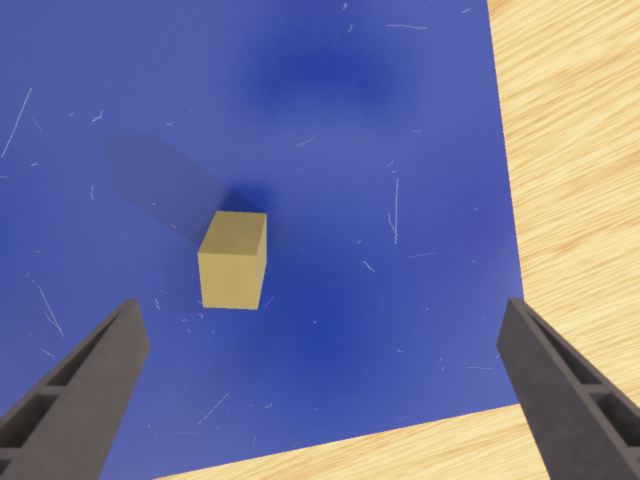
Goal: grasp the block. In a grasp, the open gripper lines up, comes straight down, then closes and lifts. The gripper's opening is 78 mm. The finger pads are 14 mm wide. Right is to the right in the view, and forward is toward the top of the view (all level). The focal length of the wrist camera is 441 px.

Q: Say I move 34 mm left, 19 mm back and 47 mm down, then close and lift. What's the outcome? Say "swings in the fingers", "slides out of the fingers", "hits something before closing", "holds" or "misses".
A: misses

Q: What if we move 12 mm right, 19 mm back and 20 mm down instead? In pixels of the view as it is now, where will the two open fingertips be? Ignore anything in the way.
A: (226, 325) and (505, 324)
